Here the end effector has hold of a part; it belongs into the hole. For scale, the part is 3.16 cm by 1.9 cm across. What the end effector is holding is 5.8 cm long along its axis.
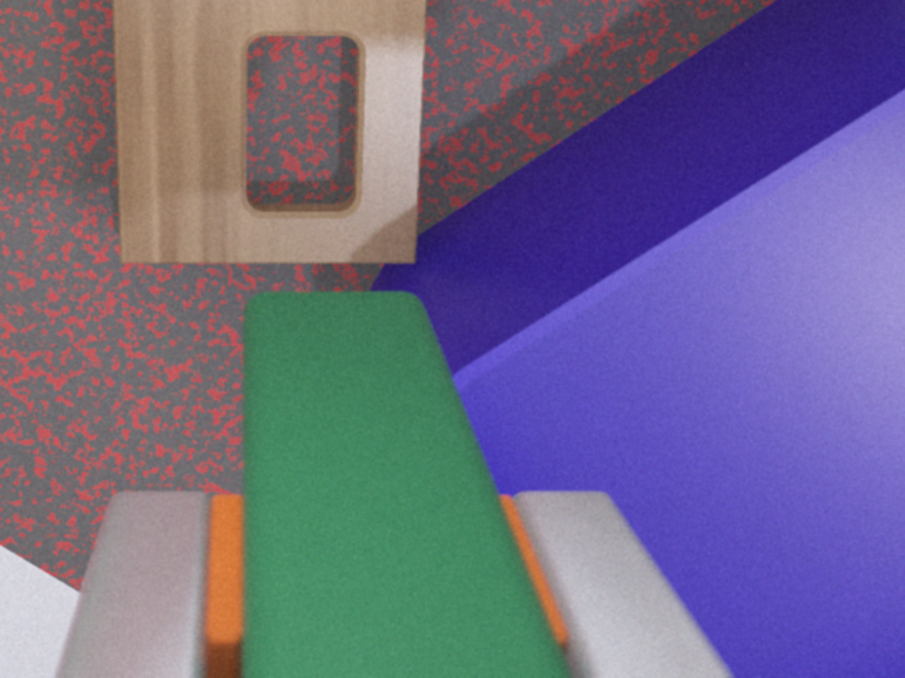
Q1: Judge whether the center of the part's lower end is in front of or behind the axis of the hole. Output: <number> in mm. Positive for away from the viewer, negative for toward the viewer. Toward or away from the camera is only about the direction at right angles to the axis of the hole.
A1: 12
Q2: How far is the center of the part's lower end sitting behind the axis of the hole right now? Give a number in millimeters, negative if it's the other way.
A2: 12
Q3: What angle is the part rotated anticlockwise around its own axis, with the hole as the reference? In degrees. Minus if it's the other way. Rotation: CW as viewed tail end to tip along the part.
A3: 0
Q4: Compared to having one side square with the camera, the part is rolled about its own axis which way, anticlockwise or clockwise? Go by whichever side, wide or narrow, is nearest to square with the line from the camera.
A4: Clockwise
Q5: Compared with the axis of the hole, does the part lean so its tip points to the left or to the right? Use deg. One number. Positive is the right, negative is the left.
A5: 0
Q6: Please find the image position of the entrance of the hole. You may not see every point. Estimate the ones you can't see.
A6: [302, 127]
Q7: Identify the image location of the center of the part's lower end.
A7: [331, 428]
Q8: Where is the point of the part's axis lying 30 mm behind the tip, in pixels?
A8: [360, 613]
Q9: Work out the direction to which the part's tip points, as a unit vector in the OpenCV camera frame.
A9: [0.00, -0.26, 0.97]
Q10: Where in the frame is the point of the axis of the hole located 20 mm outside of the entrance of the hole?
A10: [308, 156]
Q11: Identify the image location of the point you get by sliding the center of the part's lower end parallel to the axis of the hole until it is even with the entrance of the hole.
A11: [294, 191]
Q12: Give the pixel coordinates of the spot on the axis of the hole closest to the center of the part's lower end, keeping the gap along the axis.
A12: [345, 323]
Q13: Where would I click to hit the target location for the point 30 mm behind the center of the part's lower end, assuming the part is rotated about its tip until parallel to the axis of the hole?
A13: [360, 613]
